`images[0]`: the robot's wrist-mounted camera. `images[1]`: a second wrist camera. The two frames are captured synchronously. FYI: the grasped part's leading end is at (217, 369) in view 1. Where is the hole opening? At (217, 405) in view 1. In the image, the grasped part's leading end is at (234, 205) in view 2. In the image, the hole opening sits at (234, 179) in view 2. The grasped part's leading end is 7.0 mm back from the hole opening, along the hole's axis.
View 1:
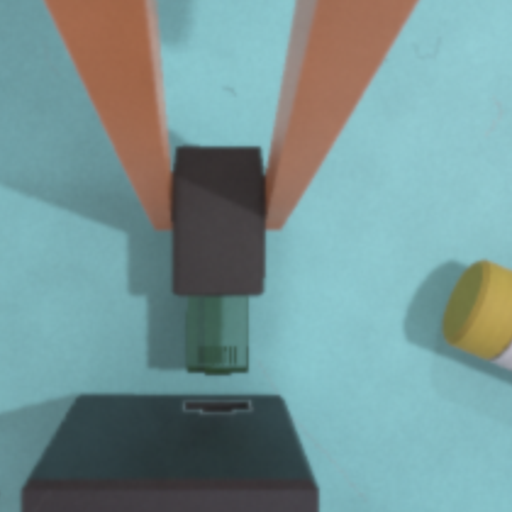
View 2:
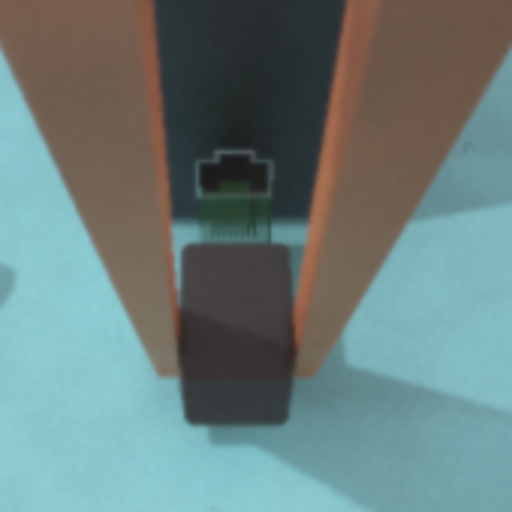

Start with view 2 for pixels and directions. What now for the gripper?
It's lined up and straight, so push it straight in.
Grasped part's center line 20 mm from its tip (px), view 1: (217, 266)
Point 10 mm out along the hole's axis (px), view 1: (217, 354)
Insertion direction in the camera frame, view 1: [0.00, 1.00, 0.07]
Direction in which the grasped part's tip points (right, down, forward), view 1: [0.00, 1.00, 0.07]
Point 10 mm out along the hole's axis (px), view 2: (234, 218)
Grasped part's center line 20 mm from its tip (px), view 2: (235, 291)
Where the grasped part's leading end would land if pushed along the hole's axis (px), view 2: (234, 178)
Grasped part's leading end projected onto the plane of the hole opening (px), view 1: (217, 405)
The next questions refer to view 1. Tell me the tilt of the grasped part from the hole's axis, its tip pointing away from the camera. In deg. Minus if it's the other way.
-0.1
